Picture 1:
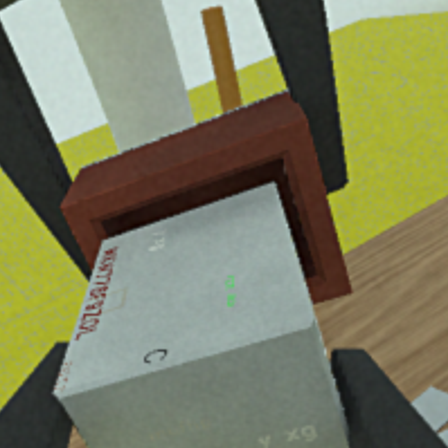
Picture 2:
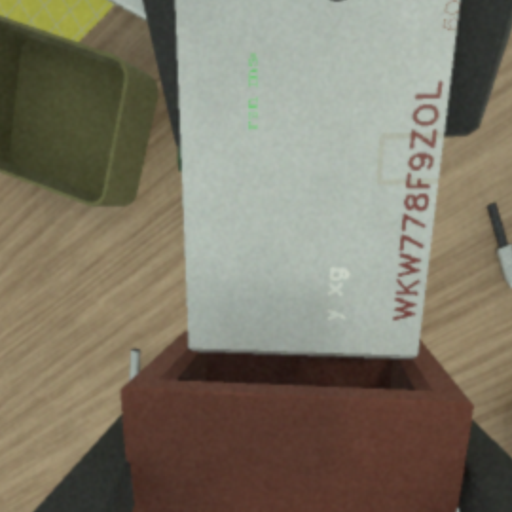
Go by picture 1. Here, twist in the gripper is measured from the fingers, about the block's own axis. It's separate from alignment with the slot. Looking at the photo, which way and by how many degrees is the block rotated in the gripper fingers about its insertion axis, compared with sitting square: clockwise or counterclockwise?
counterclockwise, 21°

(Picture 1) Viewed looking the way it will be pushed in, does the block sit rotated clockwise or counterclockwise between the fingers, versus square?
counterclockwise

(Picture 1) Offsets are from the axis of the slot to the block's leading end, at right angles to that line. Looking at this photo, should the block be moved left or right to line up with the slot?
It should be moved right.

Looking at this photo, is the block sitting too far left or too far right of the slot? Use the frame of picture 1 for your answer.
It's sitting too far left.

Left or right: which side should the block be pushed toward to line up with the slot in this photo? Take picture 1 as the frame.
right
